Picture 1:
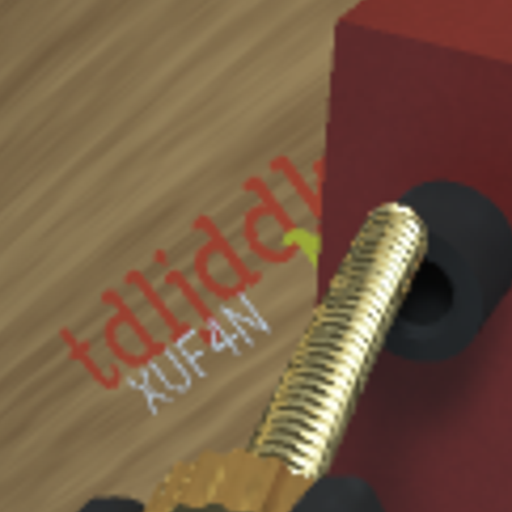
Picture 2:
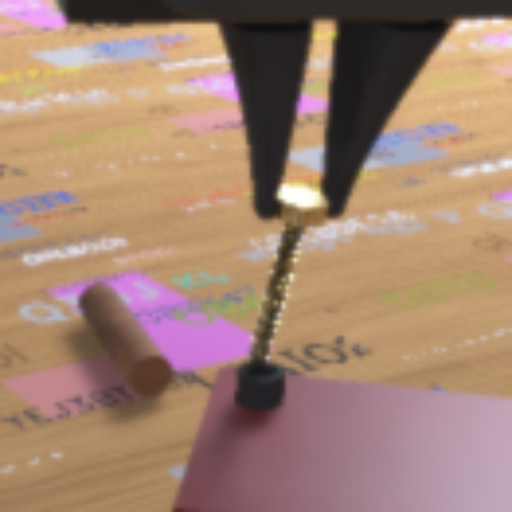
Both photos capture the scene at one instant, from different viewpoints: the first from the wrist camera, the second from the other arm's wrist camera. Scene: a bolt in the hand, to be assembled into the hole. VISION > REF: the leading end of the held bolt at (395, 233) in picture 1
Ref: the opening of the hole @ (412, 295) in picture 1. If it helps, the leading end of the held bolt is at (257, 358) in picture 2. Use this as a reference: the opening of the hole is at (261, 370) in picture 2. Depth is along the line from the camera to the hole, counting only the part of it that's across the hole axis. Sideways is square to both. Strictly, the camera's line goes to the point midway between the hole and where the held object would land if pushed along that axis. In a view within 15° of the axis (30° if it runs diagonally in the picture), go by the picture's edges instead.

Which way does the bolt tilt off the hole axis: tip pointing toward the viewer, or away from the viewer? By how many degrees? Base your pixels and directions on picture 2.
0°

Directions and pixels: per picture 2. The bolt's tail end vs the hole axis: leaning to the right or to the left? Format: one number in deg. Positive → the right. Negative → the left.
10

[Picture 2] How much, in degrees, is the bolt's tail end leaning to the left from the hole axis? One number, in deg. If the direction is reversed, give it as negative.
-10

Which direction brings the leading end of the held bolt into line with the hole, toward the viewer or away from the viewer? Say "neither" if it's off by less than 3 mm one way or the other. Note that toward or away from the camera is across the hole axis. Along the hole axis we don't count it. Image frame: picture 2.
toward
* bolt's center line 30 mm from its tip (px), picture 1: (274, 488)
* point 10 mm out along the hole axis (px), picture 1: (356, 366)
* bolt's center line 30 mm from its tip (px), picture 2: (291, 236)
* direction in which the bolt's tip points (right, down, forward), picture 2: [-0.19, 0.86, 0.47]
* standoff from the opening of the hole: 0.5 mm
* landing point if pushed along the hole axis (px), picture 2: (257, 360)
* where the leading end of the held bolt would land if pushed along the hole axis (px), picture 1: (398, 230)

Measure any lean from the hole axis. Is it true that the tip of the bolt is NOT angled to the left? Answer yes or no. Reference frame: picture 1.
no

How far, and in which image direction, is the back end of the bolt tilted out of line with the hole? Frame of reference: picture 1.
8° to the right
